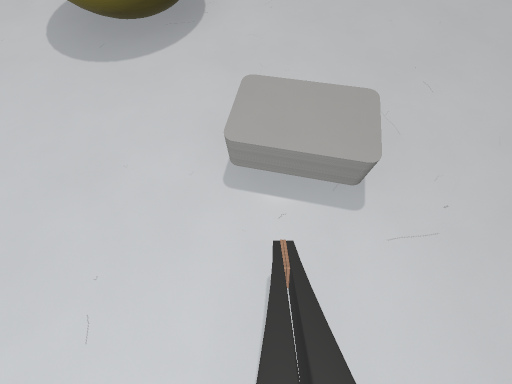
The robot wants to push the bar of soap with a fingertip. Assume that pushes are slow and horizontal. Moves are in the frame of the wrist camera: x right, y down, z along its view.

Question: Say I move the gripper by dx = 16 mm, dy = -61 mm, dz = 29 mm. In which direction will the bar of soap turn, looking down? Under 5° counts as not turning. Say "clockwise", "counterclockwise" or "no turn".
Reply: no turn

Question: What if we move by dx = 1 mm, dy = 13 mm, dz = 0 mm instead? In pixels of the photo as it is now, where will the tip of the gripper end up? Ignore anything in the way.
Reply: (283, 274)

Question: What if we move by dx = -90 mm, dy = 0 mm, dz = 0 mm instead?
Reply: (96, 248)

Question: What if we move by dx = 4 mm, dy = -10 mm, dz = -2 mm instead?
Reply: (291, 228)

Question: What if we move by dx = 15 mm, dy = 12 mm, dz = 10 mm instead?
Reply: (307, 267)
